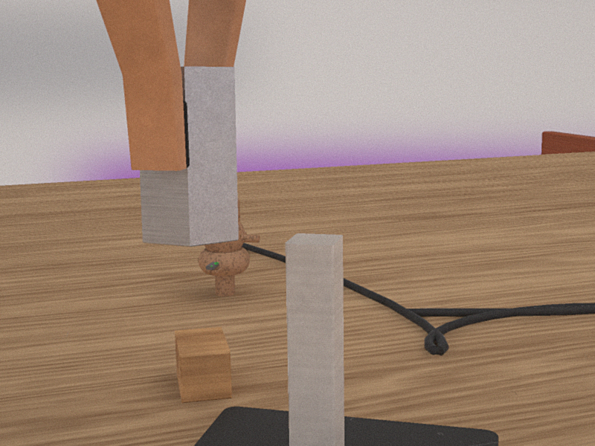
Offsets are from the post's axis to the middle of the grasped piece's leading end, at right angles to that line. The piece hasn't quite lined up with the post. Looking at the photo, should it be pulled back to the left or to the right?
It should be pulled back to the right.

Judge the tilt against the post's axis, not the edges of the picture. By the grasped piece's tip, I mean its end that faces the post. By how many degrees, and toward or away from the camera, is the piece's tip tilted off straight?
2 degrees, toward the camera.

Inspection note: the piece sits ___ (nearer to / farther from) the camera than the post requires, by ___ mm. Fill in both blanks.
Nearer to, 2.8 mm

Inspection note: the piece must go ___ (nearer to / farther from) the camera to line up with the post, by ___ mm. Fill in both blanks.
Farther from, 2.8 mm

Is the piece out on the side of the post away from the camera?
No
